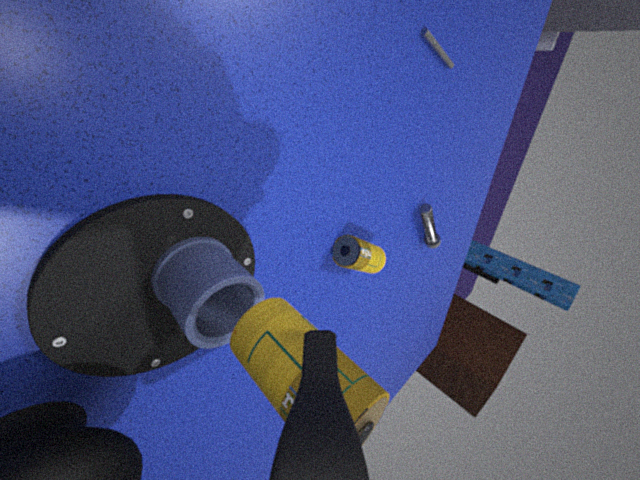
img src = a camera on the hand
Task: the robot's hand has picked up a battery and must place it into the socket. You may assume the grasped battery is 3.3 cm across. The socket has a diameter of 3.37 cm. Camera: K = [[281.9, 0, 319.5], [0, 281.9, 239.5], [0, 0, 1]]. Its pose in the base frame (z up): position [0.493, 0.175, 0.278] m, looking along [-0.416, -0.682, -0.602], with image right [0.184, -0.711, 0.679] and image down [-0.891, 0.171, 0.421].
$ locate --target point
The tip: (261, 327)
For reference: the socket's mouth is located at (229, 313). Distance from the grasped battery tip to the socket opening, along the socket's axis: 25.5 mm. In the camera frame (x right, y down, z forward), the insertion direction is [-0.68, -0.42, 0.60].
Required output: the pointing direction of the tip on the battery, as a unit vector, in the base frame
[-0.01, 0.00, -1.00]
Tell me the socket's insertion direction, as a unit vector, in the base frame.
[0.00, 0.00, -1.00]
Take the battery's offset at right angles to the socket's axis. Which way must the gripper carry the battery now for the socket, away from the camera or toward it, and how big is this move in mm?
Away from the camera, 6 mm.
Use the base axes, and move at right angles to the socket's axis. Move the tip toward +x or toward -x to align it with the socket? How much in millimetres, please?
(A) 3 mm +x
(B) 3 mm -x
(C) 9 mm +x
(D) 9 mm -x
D
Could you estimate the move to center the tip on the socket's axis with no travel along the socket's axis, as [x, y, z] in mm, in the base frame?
[-9.3, 2.7, 0.0]
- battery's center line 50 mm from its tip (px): (337, 409)
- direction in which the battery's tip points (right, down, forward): [-0.68, -0.42, 0.60]
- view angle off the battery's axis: 55 deg
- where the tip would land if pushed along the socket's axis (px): (234, 297)
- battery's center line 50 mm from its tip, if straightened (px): (337, 410)
